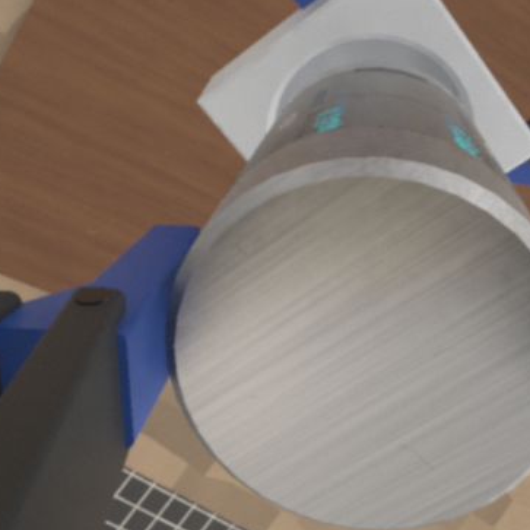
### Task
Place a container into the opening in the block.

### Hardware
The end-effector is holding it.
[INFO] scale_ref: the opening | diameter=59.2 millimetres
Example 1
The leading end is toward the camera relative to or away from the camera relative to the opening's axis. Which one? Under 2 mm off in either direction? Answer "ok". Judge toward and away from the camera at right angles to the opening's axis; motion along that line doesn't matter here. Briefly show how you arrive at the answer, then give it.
Leading end at [372, 165], opening at [369, 136]
Gap along the axis ≈ 23.6 mm
Pushed straight in, it lands at [369, 135]
Its miss has a component of 0.6 px toward the camera
Scale that way ≈ 3.08 px/mm
Offset = 0.6 / 3.08 = 0.2 mm
So: ok
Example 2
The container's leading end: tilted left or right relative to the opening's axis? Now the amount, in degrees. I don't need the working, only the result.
right, 2°
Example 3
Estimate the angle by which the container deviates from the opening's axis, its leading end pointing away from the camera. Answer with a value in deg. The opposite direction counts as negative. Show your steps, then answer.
Leading end at [372, 165]
50 mm back along its center line: [370, 227]
If it were straight, that would be at [381, 254]
The difference has a component of 27.4 px toward the camera
At about 4.2 px/mm, that's 27.4 / 4.2 = 6.5 mm
Its rear end leans asin(6.5 / 50) = 7° that way, so its leading end points away from the camera
So: +7
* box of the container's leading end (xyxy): [275, 67, 472, 256]
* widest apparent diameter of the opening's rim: 195 px
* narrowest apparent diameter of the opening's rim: 181 px
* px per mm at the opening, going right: 3.3
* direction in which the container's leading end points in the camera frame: [0.11, -0.27, 0.96]
